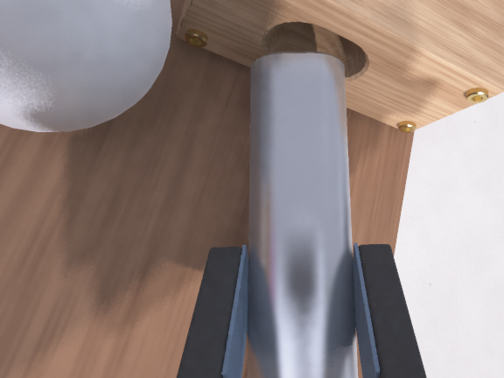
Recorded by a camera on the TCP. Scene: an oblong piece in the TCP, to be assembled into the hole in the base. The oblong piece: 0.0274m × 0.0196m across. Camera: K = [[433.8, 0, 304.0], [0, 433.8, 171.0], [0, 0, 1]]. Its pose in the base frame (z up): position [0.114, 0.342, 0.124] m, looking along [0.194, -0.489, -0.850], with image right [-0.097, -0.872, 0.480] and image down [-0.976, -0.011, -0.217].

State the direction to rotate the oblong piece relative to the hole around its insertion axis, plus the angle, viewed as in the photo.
clockwise, 28.8°
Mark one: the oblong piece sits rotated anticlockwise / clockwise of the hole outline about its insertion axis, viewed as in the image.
anticlockwise
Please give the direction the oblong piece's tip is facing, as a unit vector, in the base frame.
[1.00, -0.09, 0.00]
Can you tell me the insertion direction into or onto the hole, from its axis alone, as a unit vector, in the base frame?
[0.96, -0.27, 0.00]
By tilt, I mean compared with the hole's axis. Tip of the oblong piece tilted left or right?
Left
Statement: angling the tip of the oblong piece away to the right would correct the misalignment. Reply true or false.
true
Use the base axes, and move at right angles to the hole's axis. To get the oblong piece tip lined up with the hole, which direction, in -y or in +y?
-y
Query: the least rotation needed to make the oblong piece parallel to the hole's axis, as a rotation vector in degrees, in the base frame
[0, 0, -11]
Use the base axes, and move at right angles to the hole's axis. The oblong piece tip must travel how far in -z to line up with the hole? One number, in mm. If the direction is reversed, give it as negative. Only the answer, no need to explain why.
-1.9
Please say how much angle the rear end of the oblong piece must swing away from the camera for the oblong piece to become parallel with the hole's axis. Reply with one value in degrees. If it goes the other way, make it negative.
-4.5
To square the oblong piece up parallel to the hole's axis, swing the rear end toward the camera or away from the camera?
Toward
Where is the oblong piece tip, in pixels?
(297, 66)
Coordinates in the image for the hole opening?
(315, 55)
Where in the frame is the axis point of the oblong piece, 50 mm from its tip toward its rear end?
(300, 238)
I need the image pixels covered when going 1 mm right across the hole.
3.4
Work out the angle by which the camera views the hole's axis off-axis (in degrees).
56.3°
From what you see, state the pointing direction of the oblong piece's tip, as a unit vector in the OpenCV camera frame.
[-0.02, -0.97, 0.24]
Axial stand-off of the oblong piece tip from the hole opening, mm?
4.6 mm
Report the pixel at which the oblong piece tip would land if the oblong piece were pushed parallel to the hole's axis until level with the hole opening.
(299, 53)
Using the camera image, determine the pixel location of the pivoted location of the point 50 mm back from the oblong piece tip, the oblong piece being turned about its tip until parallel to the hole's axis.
(267, 234)
